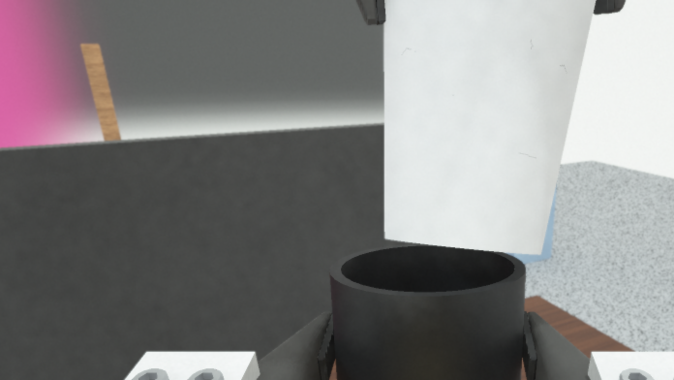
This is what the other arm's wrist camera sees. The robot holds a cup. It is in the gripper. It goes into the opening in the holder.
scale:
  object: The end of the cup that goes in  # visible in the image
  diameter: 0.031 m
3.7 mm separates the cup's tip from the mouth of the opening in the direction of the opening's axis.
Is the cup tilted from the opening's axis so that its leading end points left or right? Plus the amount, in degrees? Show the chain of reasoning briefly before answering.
Leading end at [462, 246]
30 mm back along its center line: [478, 92]
If it were straight, that would be at [463, 86]
The difference has a component of 16.3 px right
At about 5.3 px/mm, that's 16.3 / 5.3 = 3.1 mm
Its rear end leans asin(3.1 / 30) = 6° that way, so its leading end points left
Answer: Left, 6°
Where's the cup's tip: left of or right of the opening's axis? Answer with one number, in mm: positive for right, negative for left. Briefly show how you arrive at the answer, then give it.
Leading end at [462, 246], opening at [428, 265]
Gap along the axis ≈ 3.7 mm
Pushed straight in, it lands at [462, 264]
Its miss has a component of 34.0 px right
Scale that way ≈ 4.99 px/mm
Offset = 34.0 / 4.99 = 6.8 mm
Answer: 6.8
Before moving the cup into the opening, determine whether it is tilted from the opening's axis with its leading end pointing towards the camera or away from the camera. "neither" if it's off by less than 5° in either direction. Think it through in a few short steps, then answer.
If it were straight, the cup would be seen about 77° from end-on
It's seen about 89° from end-on
Its rear end leans 89 - 77 = 12° away from the camera, so its leading end points towards the camera
Answer: Towards
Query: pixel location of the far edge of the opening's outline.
[430, 245]
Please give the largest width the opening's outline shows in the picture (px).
174 px
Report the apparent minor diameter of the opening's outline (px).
46 px
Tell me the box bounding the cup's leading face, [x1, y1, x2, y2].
[384, 238, 540, 254]
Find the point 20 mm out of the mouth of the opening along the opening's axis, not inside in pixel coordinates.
[427, 162]
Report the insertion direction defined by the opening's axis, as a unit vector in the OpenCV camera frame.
[0.00, 0.96, 0.29]
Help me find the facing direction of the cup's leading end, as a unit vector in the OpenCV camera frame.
[-0.10, 0.99, 0.09]
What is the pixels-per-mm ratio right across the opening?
5.0
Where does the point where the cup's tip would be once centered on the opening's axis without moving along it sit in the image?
[428, 247]
